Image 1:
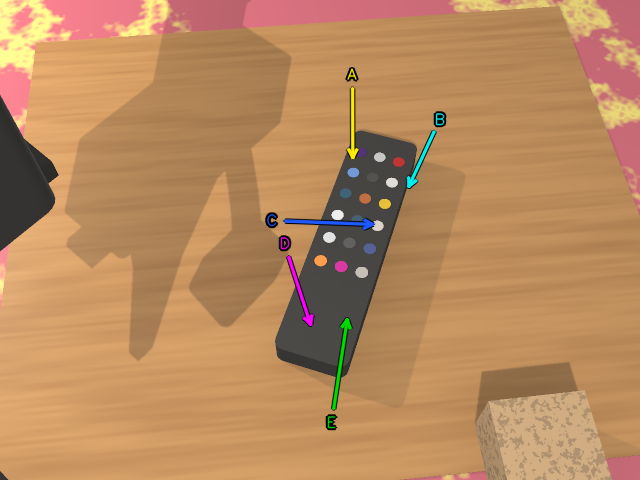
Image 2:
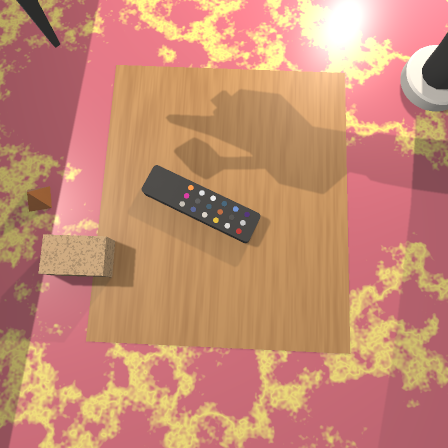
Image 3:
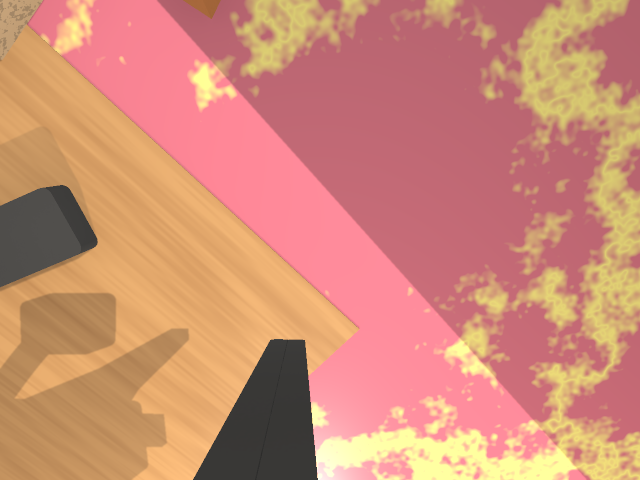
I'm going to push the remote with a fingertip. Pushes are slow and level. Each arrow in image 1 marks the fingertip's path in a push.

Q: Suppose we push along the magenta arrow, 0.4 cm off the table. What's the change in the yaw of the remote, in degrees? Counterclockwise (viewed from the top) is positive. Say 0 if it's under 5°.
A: 12
